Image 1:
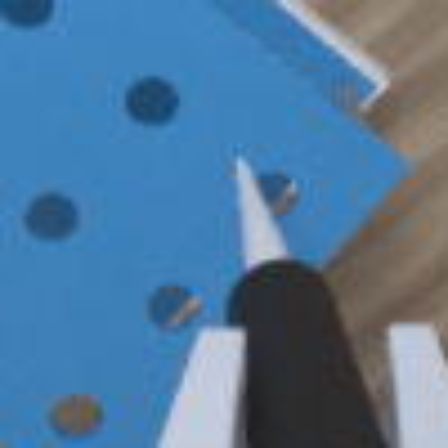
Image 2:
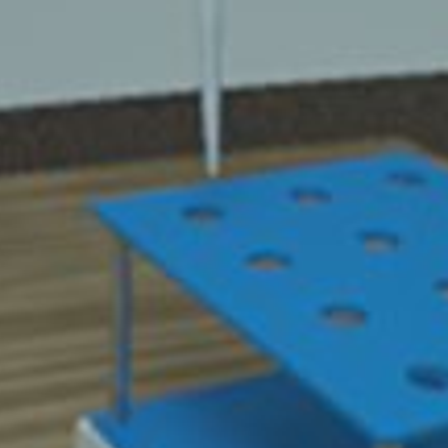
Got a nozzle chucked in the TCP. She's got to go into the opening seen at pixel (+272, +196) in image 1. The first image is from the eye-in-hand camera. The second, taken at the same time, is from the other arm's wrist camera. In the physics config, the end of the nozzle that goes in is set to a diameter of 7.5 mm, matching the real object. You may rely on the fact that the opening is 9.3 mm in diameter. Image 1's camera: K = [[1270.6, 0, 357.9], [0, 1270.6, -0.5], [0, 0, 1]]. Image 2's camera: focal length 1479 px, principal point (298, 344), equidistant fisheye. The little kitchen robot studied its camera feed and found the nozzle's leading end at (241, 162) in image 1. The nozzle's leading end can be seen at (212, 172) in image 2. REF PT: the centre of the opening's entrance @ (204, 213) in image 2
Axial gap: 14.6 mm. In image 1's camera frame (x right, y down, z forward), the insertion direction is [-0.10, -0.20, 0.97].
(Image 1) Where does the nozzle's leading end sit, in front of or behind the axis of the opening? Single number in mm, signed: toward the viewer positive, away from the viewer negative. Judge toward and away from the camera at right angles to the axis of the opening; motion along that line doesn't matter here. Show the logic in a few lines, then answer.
Image 1: leading end at (241, 162), opening at (272, 196)
Image 2: leading end at (212, 172), opening at (204, 213)
Let g be the gap along the axis, d the offset away from image 1's camera, and s the offset to the right in image 1
s ≈ -4.8 mm
In image 1 it looks -6.1 mm out along the axis: 0.35 g + 0.94 d + 0.03 s = -6.1
In image 2 it looks 8.7 mm out along the axis: 0.93 g + 0.36 d + 0.1 s = 8.7
Solving: g = 14.4 mm, d = -11.7 mm
Final answer: 11.7
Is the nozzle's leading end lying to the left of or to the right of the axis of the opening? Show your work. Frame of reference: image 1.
Leading end at (241, 162), opening at (272, 196)
Gap along the axis ≈ 14.6 mm
Pushed straight in, it lands at (240, 135)
Its miss has a component of 27.1 px to the left
Scale that way ≈ 5.6 px/mm
Offset = 27.1 / 5.6 = 4.8 mm
Final answer: Left
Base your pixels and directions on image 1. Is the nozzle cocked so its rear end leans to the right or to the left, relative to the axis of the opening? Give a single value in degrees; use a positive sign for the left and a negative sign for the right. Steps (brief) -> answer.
Leading end at (241, 162)
50 mm back along its center line: (275, 290)
If it were straight, that would be at (246, 290)
The difference has a component of 28.8 px to the right
At about 7.79 px/mm, that's 28.8 / 7.79 = 3.7 mm
Its rear end leans asin(3.7 / 50) = 4° that way, so its leading end points to the left
Final answer: -4
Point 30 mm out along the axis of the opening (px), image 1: (278, 264)
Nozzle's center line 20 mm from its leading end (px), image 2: (210, 79)
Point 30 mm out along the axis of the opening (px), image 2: (210, 83)
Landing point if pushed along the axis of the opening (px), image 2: (209, 236)
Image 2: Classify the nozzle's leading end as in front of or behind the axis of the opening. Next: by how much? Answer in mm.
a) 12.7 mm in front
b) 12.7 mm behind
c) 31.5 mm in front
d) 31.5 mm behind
a
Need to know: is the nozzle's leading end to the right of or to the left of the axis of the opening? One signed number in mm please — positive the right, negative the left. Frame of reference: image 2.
1.5
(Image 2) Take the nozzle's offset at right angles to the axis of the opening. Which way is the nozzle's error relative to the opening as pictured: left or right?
Right
